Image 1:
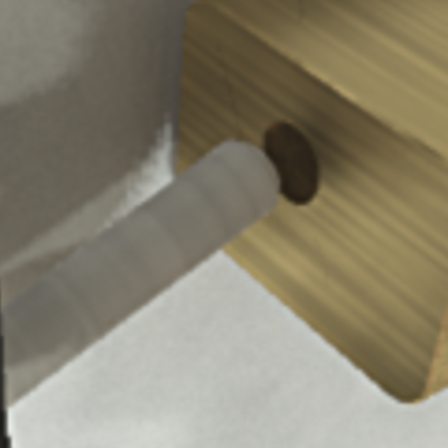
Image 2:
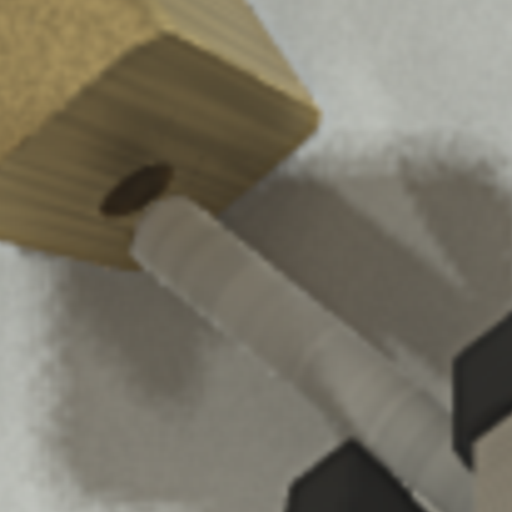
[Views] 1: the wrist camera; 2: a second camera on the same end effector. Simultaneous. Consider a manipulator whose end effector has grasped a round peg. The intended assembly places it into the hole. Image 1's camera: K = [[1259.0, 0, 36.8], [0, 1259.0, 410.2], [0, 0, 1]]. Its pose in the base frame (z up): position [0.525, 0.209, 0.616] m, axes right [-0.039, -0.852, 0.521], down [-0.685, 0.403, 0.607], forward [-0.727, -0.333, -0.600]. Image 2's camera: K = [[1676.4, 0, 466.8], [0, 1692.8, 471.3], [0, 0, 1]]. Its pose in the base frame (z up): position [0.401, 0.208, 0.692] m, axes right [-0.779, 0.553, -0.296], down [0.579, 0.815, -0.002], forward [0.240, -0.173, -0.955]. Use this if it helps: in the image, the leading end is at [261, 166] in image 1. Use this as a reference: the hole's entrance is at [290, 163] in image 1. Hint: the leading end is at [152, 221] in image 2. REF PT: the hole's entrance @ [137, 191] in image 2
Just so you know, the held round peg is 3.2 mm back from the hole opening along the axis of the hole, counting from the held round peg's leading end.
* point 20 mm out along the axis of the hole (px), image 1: [119, 236]
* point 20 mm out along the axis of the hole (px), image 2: [243, 352]
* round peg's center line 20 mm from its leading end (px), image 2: [297, 339]
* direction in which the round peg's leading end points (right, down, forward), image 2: [-0.75, -0.61, 0.25]
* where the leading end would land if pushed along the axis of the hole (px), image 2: [135, 195]
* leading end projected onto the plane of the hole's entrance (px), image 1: [287, 155]

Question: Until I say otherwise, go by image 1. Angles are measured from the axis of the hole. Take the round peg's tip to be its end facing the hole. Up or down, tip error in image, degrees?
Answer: Up 13°

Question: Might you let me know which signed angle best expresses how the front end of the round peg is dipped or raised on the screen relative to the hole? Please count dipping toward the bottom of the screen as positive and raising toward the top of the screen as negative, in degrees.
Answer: -13°

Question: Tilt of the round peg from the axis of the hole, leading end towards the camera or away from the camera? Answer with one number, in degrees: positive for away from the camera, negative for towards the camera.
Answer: -11

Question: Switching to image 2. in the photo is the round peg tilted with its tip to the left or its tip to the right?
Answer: left

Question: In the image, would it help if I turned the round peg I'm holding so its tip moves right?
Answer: Yes
